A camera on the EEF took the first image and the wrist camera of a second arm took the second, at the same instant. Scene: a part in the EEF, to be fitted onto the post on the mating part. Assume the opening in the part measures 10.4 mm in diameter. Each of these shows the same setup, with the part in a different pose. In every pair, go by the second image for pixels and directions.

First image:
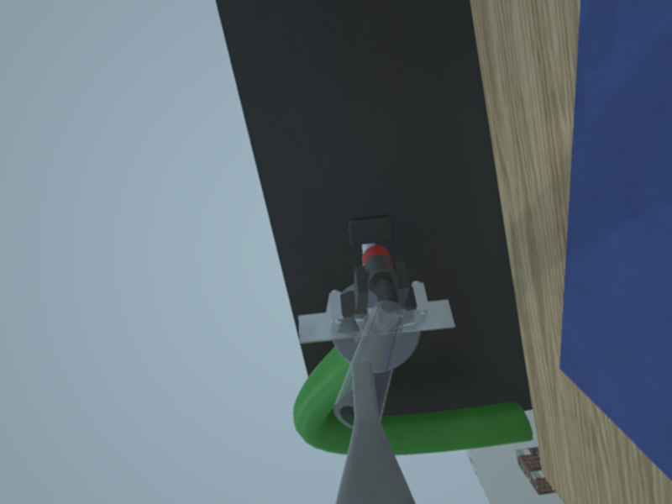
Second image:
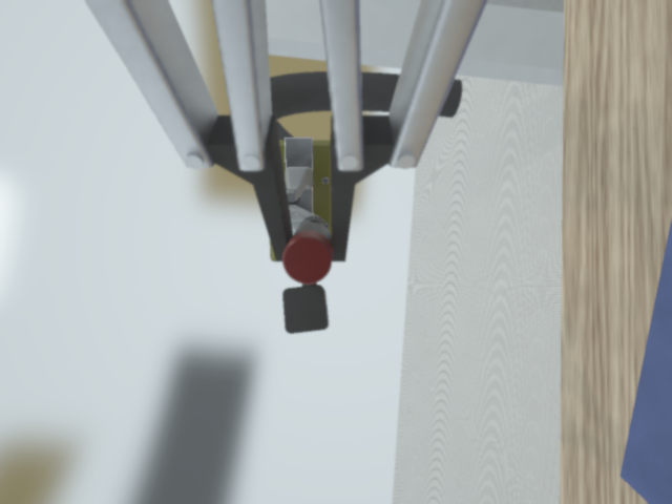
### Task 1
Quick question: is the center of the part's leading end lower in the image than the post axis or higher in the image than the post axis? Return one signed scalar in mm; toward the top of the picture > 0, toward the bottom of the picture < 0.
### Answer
-0.3

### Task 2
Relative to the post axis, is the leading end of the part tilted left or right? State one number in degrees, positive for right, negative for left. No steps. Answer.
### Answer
22

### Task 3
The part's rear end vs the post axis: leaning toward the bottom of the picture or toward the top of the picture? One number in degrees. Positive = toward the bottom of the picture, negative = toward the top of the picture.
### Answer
0

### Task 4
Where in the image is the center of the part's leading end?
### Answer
(312, 230)

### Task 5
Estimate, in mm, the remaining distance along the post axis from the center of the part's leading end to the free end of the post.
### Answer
4.9 mm

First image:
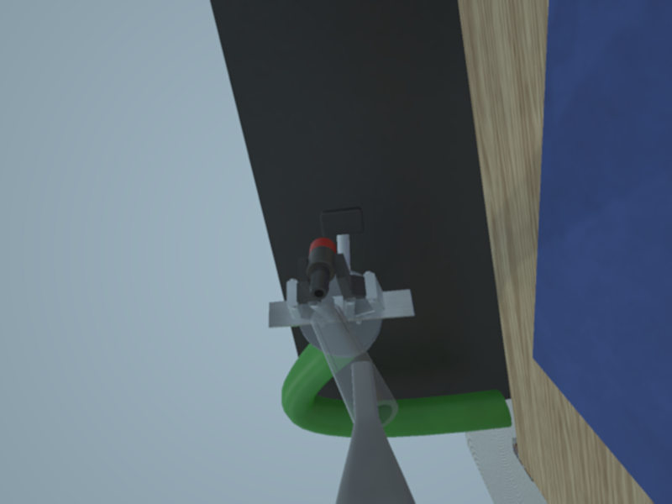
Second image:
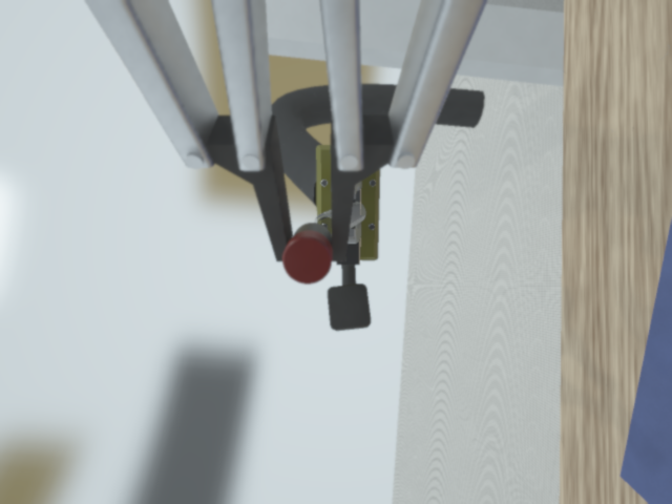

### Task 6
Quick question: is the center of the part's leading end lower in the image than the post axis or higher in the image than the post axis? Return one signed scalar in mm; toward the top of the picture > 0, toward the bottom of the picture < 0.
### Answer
-1.0

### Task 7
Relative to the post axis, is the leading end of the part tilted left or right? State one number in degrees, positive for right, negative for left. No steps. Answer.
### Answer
-21

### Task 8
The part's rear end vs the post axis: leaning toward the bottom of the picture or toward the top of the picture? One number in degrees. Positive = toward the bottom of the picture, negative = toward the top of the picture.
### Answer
-1

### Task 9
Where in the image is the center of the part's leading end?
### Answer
(326, 226)

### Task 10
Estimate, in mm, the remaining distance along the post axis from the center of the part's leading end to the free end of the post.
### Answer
18.0 mm

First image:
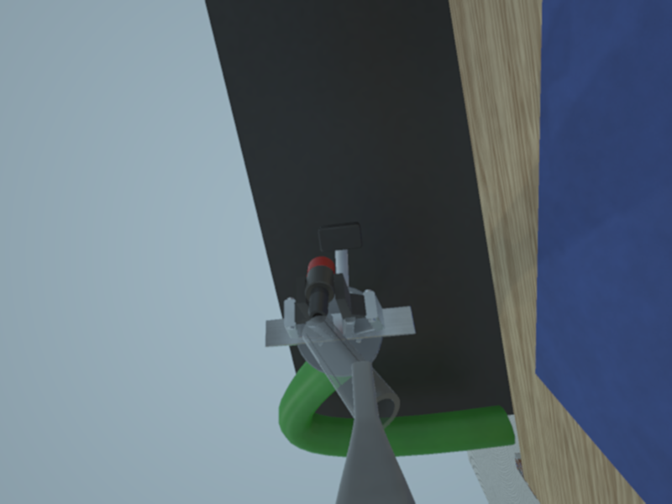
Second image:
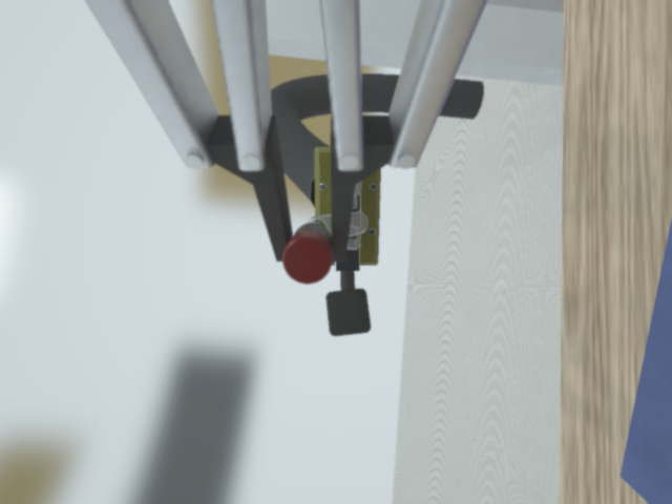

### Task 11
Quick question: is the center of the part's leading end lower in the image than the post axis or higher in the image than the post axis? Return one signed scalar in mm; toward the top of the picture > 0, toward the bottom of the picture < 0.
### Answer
-1.4

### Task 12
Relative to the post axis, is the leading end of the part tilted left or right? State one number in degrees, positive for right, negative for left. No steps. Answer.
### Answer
-27

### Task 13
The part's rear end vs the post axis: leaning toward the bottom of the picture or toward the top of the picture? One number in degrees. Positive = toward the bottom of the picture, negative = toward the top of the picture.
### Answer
5

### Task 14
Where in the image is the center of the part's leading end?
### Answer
(317, 230)

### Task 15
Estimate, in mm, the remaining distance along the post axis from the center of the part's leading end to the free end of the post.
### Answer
10.5 mm

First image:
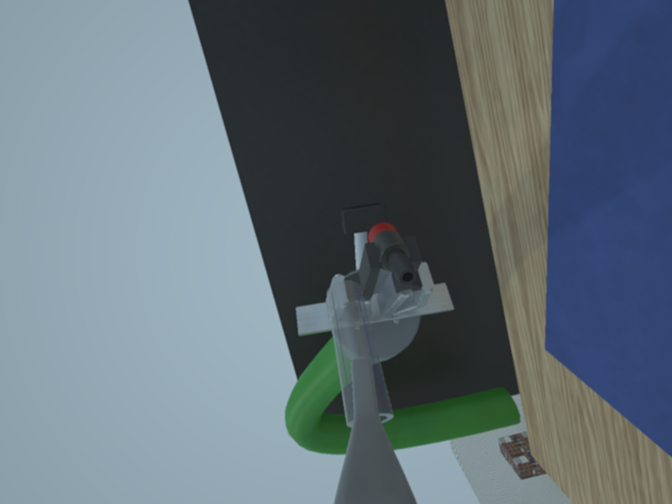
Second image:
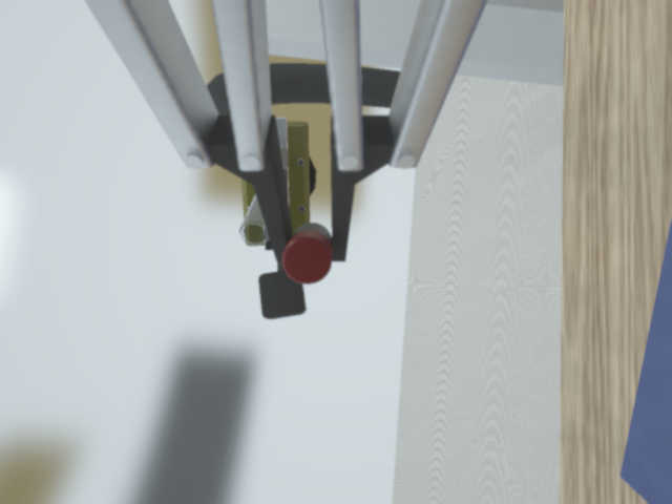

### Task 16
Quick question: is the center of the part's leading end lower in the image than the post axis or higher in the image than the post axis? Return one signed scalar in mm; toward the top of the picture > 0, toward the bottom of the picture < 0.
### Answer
-1.9

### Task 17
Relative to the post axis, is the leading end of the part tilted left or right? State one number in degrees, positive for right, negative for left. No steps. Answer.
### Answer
0

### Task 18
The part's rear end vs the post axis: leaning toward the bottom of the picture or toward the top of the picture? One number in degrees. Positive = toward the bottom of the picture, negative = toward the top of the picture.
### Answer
-21

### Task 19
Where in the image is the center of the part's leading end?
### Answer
(254, 233)

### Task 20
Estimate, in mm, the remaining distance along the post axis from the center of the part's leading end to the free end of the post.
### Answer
5.1 mm

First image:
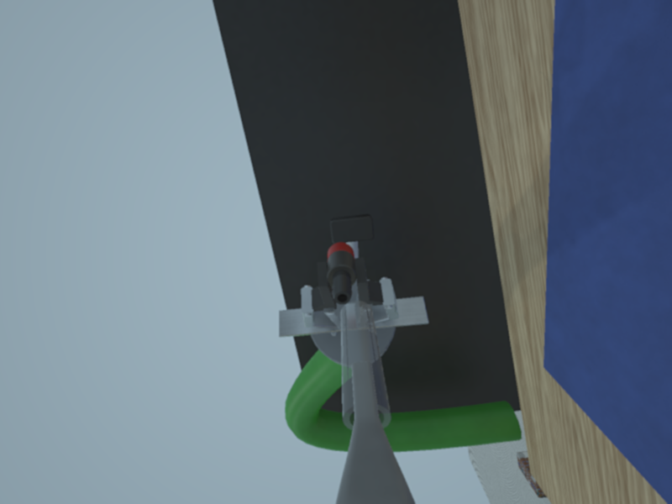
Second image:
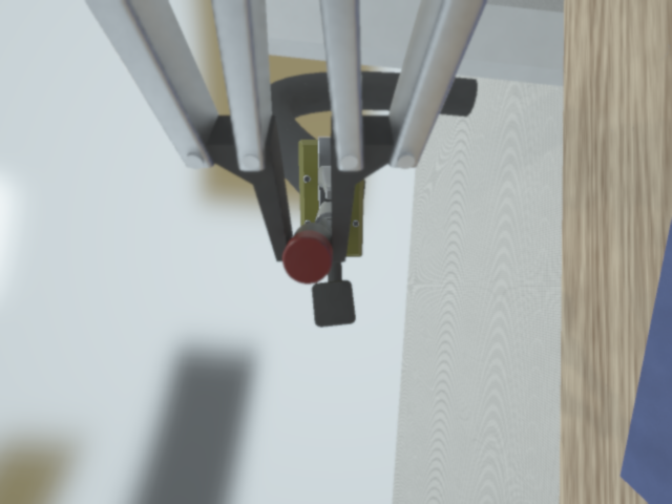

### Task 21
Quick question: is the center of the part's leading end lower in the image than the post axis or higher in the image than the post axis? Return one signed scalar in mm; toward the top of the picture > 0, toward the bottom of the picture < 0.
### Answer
0.5

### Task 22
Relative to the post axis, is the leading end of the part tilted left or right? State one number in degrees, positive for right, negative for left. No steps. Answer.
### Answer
0

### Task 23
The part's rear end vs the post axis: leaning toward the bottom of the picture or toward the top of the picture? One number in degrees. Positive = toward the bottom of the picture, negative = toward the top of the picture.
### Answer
0

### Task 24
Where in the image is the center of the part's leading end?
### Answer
(328, 226)

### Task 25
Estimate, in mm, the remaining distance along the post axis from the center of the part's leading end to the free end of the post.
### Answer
11.3 mm

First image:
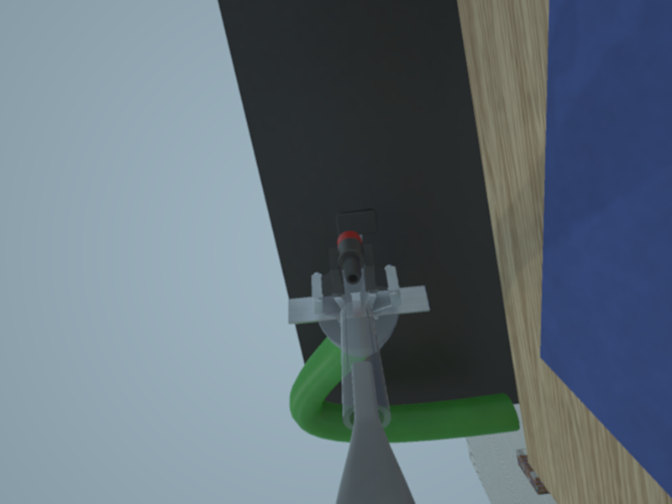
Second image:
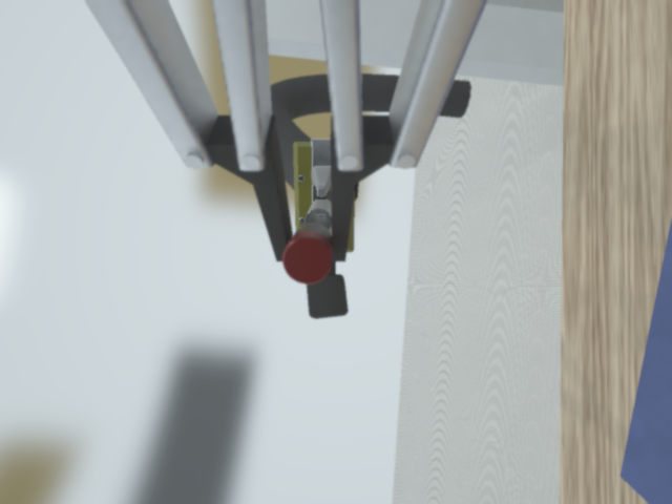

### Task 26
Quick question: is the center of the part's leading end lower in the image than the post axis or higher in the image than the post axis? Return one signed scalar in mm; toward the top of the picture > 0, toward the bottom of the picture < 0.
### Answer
0.0

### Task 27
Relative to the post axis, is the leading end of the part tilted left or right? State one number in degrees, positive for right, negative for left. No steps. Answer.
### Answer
0

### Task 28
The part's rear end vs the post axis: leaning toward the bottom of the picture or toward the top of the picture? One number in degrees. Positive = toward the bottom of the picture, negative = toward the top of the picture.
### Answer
0

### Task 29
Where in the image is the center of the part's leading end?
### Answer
(318, 221)

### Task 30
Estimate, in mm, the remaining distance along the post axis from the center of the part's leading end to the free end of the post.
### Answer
28.4 mm
